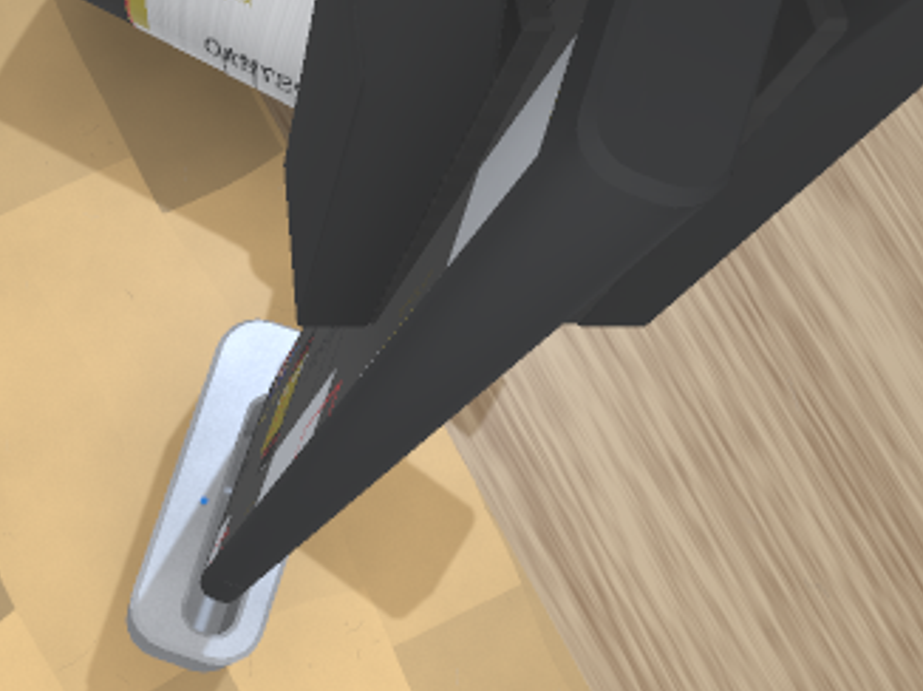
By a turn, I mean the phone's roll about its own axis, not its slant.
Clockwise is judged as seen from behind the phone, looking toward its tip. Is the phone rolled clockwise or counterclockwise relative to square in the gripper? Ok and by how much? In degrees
clockwise, 21°
